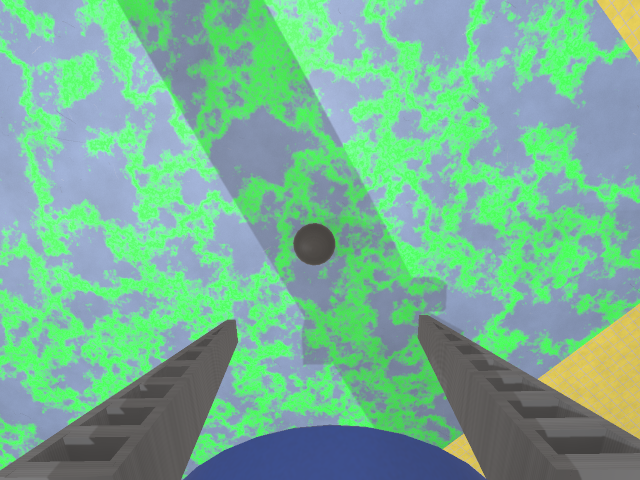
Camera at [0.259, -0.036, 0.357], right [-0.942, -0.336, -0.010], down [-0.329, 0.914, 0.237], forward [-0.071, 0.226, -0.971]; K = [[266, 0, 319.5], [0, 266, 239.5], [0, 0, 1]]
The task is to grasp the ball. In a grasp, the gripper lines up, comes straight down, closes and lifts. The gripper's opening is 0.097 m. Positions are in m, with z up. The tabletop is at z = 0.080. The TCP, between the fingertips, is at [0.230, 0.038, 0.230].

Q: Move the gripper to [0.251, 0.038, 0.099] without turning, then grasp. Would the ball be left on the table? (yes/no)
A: no
